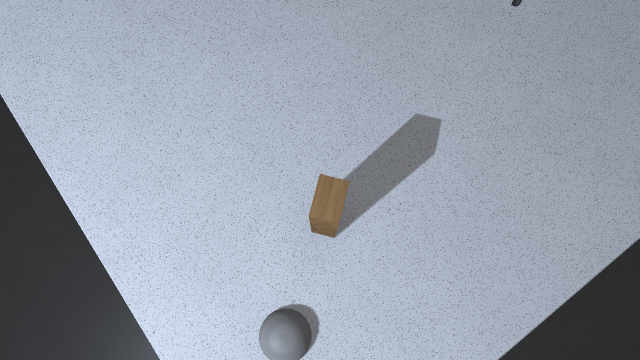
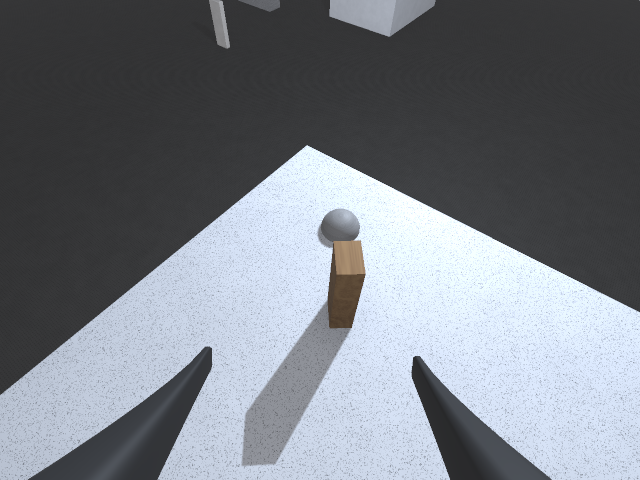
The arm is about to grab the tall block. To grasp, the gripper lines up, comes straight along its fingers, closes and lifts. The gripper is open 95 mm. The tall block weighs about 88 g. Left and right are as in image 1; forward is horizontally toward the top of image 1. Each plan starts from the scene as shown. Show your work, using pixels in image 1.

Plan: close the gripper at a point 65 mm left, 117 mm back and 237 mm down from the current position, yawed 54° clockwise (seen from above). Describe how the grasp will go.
Open fingertips: (325, 173) and (349, 249)
Their height above the table: 12 mm
Way in: clear.
The fingers overlap it by 16 mm from their tips.
They meet a corner or a slope.
That's too steep for friction to hold.
Answer: It slips out as the fingers close.

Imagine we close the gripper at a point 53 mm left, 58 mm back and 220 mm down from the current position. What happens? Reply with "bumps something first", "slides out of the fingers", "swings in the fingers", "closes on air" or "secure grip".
Open fingertips: (309, 145) and (386, 171)
Their height above the table: 29 mm
Way in: clear.
Between the pads: nothing. They close 73 mm to the side of it.
Answer: closes on air

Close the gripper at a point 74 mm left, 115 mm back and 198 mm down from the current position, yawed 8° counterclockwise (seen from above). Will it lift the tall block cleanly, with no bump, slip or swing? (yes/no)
Open fingertips: (287, 194) and (373, 211)
Their height above the table: 51 mm
Way in: clear.
The fingers overlap it by 18 mm from their tips.
Width at the pads: 28 mm
Once gripped, the pads press on it head-on.
Weight: about 88 g
Center of mass: (328, 210)
The pads can hold that.
Answer: yes

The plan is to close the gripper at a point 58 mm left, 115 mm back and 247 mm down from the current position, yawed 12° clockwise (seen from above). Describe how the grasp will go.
Open fingertips: (309, 189) and (377, 230)
Their height above the table: 2 mm
Way in: a finger hits the table at (311, 186).
Answer: A finger hits the table on the way in.

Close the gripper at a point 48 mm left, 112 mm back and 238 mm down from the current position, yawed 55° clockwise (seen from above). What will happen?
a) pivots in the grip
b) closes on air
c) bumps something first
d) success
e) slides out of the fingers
Open fingertips: (340, 169) and (364, 245)
Their height above the table: 11 mm
Way in: clear.
Between the pads: nothing. They close 8 mm short of it.
Answer: b
